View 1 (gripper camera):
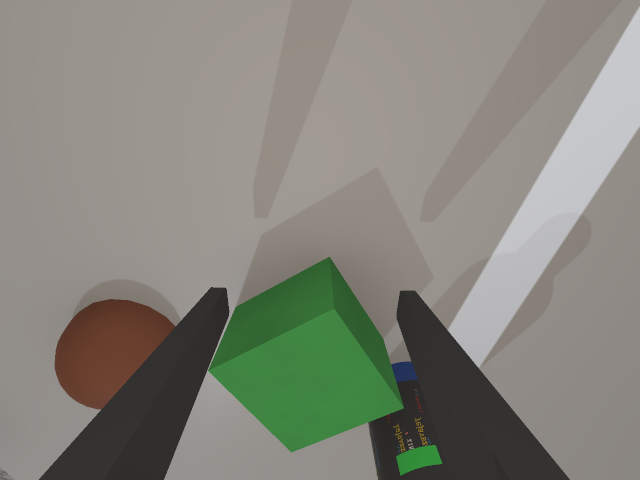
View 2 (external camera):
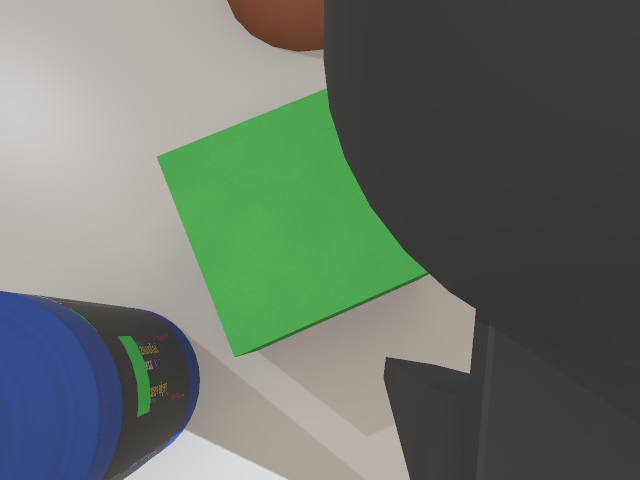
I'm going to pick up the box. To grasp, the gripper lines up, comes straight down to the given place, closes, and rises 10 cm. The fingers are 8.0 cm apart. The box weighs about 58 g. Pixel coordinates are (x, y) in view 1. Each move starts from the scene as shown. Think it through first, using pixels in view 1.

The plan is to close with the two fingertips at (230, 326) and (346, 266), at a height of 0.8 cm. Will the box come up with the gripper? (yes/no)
Way in: clear.
The fingers overlap it by 4.0 cm from their tips.
Width at the pads: 6.6 cm
Once gripped, the pads press on it head-on.
Weight: about 58 g
Center of mass: (310, 352), 3.2 cm horizontally from the middle of where it's gripped
The pads can hold that.
Answer: yes

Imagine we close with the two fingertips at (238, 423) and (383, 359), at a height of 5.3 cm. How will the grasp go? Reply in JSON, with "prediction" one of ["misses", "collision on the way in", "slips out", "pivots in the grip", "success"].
Way in: clear.
Between the pads: nothing. They close 0.4 cm short of it.
Answer: {"prediction": "misses"}

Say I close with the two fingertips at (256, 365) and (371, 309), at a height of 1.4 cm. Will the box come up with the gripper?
Way in: clear.
The fingers overlap it by 3.5 cm from their tips.
Width at the pads: 6.7 cm
Once gripped, the pads press on it head-on.
Weight: about 58 g
Center of mass: (310, 352), 0.0 cm horizontally from the middle of where it's gripped
The pads can hold that.
Answer: Yes

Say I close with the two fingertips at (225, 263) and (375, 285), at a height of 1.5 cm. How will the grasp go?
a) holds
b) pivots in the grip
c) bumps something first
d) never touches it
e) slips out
Way in: clear.
The fingers overlap it by 3.4 cm from their tips.
They meet a corner or a slope.
That's too steep for friction to hold.
Answer: e

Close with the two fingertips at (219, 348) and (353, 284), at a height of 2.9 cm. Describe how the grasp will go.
Way in: clear.
The fingers overlap it by 2.0 cm from their tips.
Width at the pads: 6.6 cm
Once gripped, the pads press on it head-on.
Weight: about 58 g
Center of mass: (310, 352), 3.2 cm horizontally from the middle of where it's gripped
The pads can hold that.
Answer: It's held firmly, and lifts cleanly.

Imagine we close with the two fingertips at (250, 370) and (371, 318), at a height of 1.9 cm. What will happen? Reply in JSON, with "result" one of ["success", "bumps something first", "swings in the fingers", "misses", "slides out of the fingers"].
Way in: clear.
The fingers overlap it by 2.9 cm from their tips.
Width at the pads: 6.7 cm
Once gripped, the pads press on it head-on.
Weight: about 58 g
Center of mass: (310, 352), 0.1 cm horizontally from the middle of where it's gripped
The pads can hold that.
Answer: {"result": "success"}
